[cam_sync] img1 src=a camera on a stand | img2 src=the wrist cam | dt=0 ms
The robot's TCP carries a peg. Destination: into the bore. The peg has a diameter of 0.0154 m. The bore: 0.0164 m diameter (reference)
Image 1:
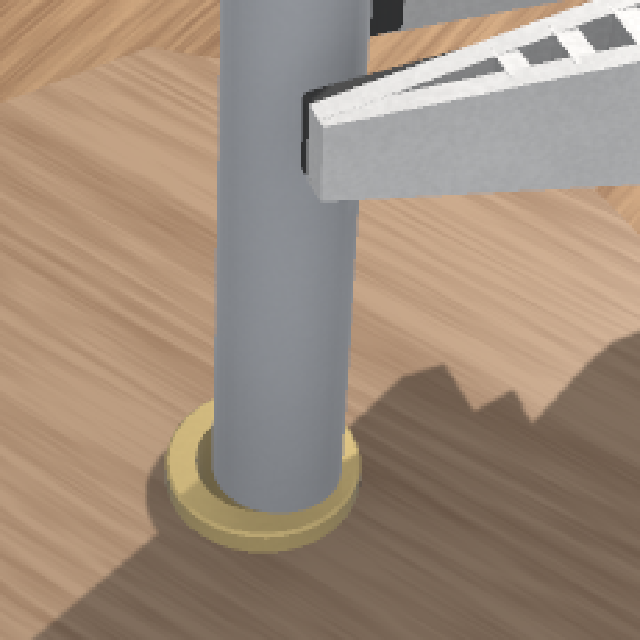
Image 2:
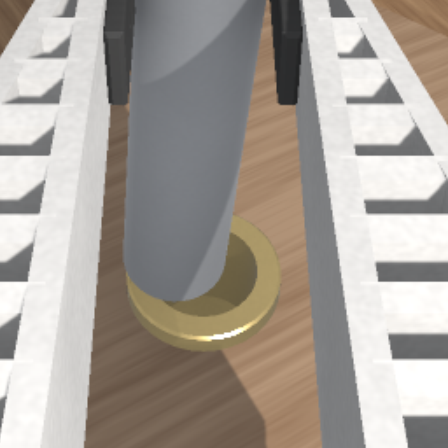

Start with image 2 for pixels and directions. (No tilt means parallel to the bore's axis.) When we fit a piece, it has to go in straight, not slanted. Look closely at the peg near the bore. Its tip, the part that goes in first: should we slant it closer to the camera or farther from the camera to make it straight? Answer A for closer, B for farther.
A

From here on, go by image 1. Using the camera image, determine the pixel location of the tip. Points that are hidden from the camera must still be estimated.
[277, 466]

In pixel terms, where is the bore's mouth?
[262, 459]

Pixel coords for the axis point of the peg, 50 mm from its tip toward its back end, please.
[290, 132]

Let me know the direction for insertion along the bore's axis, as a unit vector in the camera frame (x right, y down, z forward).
[0.03, 0.68, 0.74]

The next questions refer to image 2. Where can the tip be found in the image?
[174, 255]

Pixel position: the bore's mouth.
[203, 269]

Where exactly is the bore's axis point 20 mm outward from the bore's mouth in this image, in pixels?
[203, 183]

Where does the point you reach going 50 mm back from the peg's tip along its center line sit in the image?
[198, 16]

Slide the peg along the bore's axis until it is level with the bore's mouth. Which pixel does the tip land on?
[174, 269]

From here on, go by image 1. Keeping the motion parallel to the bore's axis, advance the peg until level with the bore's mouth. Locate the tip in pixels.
[277, 485]
